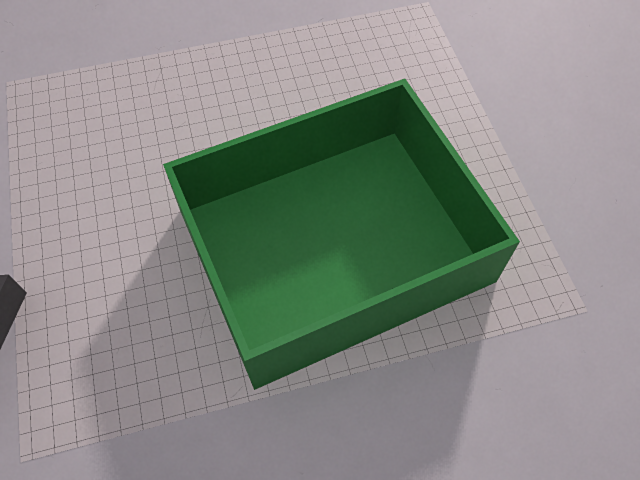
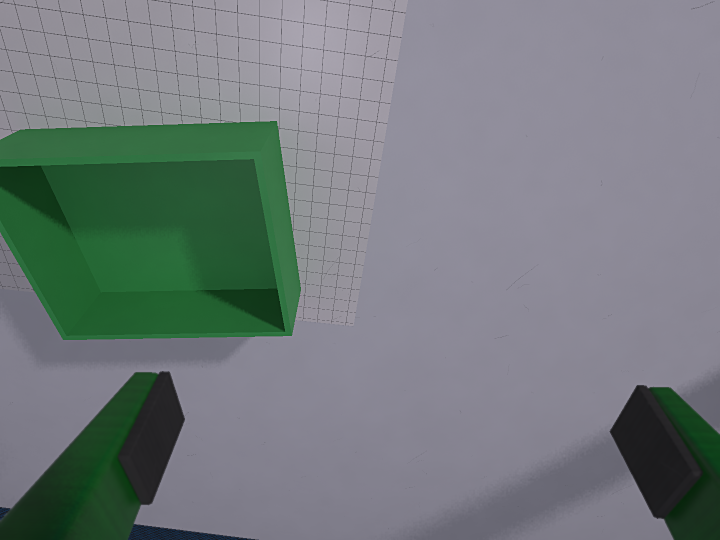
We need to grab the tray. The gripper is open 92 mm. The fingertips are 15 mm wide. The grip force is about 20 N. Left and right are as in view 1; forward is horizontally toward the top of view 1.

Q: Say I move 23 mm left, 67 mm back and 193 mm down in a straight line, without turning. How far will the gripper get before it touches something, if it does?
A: All the way
